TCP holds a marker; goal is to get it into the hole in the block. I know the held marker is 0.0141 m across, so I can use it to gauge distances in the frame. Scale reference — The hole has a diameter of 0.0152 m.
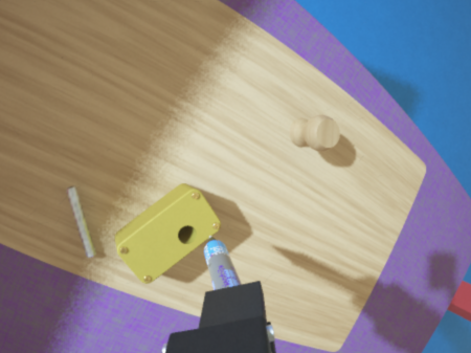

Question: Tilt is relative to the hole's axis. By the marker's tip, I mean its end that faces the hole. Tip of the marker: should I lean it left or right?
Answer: Left.

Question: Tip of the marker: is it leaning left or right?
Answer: Right.

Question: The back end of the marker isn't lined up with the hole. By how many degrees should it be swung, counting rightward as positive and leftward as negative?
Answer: +12°

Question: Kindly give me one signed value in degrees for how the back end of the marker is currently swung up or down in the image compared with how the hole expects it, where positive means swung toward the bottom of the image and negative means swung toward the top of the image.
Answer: +3°

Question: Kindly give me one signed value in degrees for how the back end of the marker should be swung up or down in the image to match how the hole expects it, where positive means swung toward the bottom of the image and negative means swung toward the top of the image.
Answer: -3°

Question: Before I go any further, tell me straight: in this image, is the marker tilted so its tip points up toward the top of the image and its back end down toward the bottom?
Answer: Yes

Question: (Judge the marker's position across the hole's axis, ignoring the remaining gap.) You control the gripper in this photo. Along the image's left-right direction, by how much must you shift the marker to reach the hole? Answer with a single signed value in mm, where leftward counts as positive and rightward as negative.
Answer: +9.0 mm

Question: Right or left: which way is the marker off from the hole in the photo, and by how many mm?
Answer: Right, 9.0 mm

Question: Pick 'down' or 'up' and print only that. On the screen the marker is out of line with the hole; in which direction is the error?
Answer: up

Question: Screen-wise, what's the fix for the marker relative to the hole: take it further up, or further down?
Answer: Take it further down on the screen.

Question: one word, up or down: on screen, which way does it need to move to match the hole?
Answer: down
